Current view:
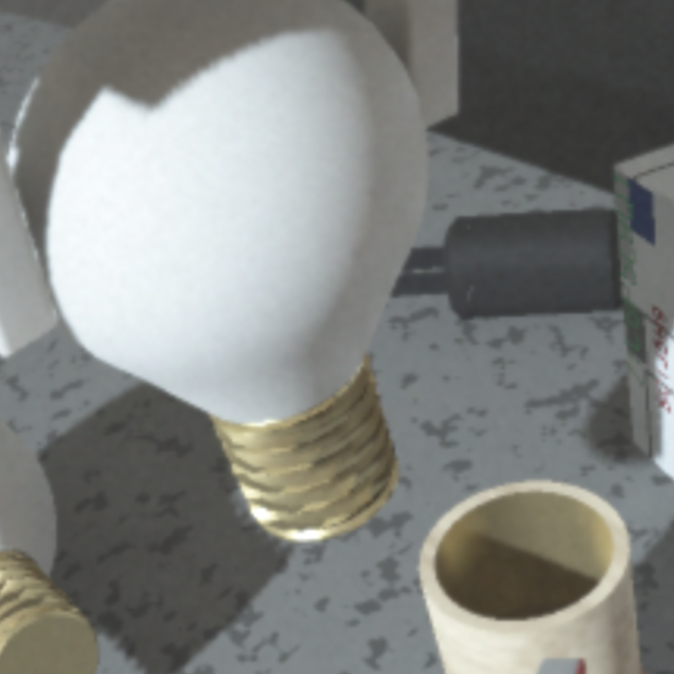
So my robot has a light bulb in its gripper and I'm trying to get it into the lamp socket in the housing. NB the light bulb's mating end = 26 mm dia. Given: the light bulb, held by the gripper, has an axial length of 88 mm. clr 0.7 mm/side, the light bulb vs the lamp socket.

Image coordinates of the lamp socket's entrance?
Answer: (523, 552)
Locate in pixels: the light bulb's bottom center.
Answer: (326, 487)
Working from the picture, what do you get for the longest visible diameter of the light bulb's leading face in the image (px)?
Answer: 144 px
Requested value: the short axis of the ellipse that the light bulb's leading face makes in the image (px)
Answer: 93 px
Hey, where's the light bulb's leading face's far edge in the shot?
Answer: (318, 442)
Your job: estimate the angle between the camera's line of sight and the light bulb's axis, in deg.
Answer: 49°
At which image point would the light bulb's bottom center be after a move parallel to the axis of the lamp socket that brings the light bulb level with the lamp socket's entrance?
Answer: (327, 491)
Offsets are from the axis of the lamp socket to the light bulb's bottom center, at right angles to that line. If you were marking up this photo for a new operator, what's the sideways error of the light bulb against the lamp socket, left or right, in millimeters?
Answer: Left, 27 mm
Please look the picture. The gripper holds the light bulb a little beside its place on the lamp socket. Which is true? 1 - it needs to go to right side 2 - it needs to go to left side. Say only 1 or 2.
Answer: 1
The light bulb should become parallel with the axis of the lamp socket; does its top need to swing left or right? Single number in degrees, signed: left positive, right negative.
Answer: -3
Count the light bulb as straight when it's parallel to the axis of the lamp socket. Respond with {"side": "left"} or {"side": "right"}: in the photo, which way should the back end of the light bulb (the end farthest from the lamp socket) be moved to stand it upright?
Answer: {"side": "right"}
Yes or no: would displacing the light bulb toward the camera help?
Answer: Yes
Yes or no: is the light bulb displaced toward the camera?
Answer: No
